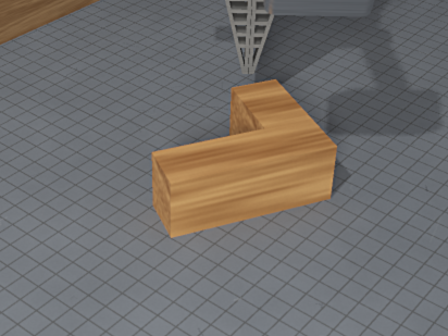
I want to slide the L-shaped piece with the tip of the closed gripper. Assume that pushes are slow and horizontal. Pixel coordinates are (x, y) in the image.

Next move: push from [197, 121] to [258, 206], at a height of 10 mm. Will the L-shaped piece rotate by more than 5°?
Yes
